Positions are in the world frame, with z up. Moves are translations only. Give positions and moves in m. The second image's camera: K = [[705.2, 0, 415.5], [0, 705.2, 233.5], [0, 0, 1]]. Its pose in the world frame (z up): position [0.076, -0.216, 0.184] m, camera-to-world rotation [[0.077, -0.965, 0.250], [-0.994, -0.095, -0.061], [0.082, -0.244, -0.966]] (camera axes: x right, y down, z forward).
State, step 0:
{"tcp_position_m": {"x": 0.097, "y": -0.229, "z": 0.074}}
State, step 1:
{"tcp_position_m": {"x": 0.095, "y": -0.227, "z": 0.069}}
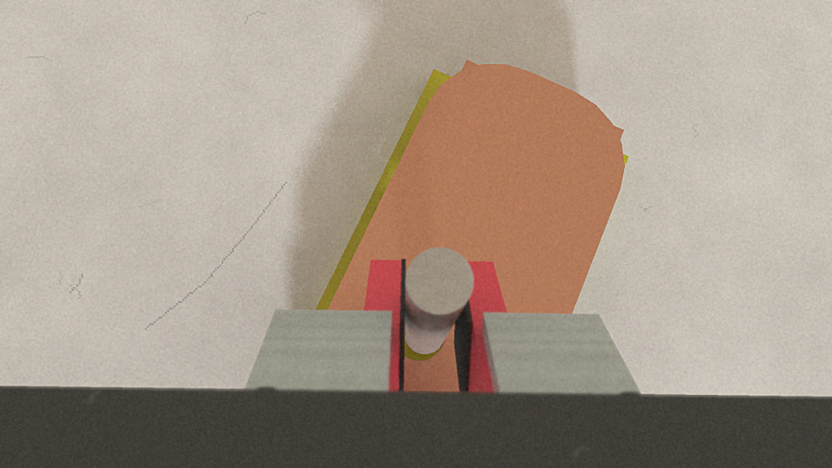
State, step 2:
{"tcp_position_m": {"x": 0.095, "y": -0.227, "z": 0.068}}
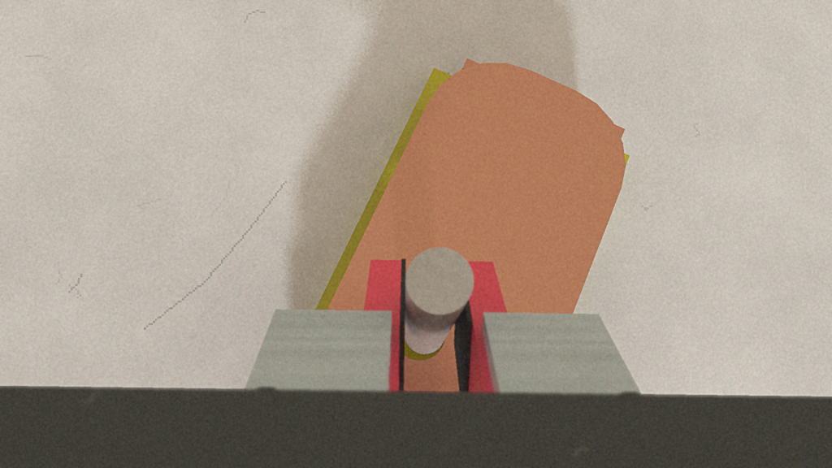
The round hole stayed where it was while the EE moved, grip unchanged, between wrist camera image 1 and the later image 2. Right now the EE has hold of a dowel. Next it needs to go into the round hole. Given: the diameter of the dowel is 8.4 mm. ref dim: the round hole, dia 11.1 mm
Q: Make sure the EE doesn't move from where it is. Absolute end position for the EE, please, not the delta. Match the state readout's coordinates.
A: {"x": 0.095, "y": -0.227, "z": 0.068}

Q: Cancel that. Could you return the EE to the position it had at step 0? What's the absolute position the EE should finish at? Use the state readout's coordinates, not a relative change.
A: {"x": 0.097, "y": -0.229, "z": 0.074}
